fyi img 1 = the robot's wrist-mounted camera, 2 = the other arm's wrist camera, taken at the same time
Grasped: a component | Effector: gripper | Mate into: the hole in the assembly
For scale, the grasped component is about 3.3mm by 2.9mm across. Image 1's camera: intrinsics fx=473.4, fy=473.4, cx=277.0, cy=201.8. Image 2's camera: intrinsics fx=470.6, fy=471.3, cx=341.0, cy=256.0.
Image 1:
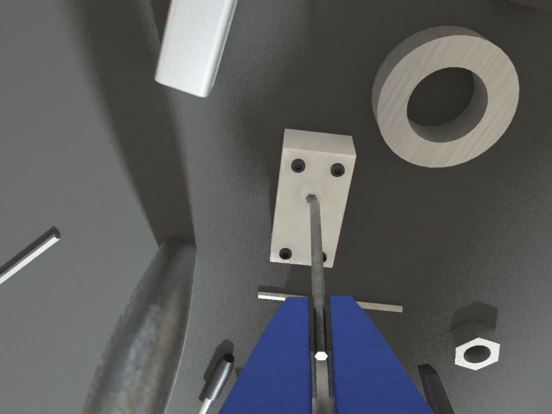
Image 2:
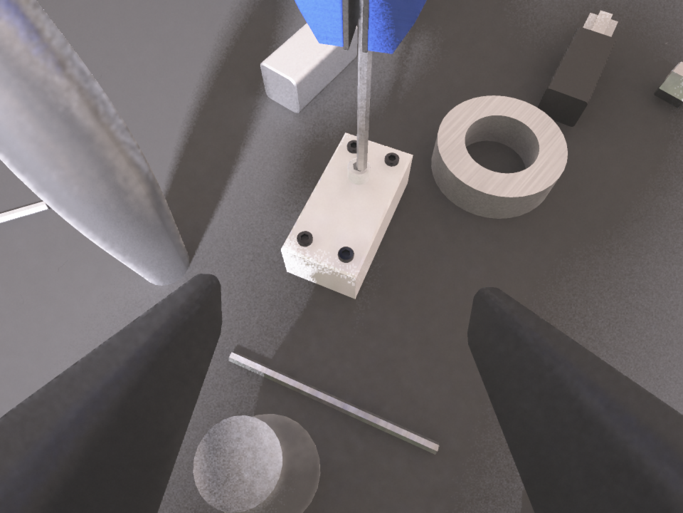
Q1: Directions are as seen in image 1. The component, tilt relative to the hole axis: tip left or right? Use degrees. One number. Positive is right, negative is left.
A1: +1
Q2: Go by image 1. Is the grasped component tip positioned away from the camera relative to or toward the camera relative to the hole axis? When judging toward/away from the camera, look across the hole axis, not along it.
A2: Away
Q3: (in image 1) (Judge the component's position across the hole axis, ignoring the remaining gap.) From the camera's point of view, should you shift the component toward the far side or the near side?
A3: The near side
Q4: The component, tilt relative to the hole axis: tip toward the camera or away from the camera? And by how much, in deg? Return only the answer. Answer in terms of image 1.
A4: 1° away
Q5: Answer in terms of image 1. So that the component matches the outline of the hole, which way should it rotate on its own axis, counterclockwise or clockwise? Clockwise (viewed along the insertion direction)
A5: Clockwise
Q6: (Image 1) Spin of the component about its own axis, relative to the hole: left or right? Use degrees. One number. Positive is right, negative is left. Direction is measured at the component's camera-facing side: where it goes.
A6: -10
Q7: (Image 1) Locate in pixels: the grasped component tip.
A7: (314, 203)
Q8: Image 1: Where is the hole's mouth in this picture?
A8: (311, 198)
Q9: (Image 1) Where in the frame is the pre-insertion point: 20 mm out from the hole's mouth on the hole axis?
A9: (313, 233)
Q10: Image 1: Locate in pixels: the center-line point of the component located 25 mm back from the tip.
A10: (316, 246)
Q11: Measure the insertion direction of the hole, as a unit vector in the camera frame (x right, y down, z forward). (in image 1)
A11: [0.03, -0.53, 0.85]
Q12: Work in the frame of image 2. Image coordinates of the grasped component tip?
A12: (361, 167)
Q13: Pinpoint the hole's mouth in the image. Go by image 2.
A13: (359, 166)
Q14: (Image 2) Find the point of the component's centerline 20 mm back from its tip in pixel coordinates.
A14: (363, 121)
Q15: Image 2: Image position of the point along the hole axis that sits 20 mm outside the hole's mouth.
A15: (360, 121)
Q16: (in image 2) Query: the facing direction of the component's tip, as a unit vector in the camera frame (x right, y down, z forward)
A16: [0.02, 0.46, 0.89]
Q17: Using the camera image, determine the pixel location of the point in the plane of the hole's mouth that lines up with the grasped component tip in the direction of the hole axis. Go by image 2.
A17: (361, 169)
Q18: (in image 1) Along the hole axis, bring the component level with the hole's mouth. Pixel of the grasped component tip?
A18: (314, 201)
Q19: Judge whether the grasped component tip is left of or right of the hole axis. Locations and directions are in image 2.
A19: Right
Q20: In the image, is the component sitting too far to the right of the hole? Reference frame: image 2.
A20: Yes
